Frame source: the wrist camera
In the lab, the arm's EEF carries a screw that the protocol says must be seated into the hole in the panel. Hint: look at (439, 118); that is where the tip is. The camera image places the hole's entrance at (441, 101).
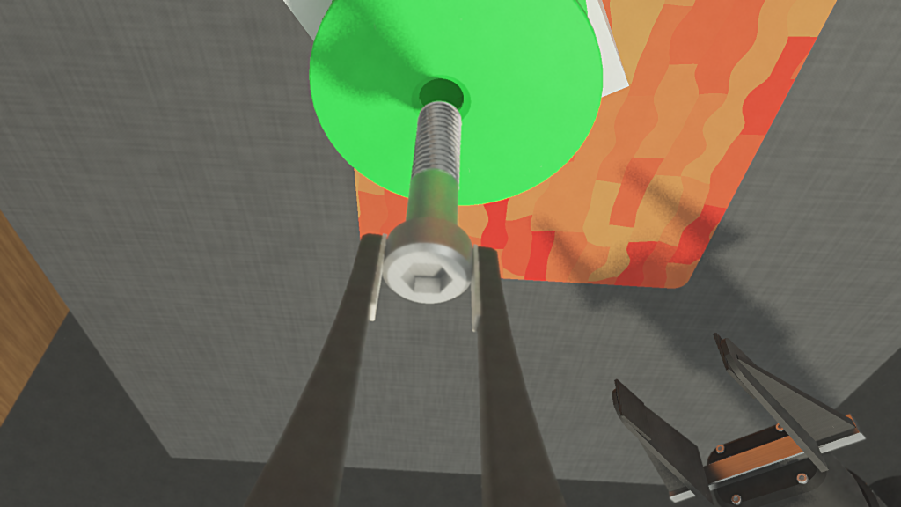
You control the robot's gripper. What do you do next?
It's lined up and straight, so slide it straight in.
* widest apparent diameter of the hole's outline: 45 px
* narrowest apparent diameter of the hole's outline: 39 px
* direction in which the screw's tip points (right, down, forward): [0.04, -0.73, 0.68]
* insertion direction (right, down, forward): [0.04, -0.73, 0.68]
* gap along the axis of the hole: 8.2 mm
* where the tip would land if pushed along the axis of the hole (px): (441, 101)
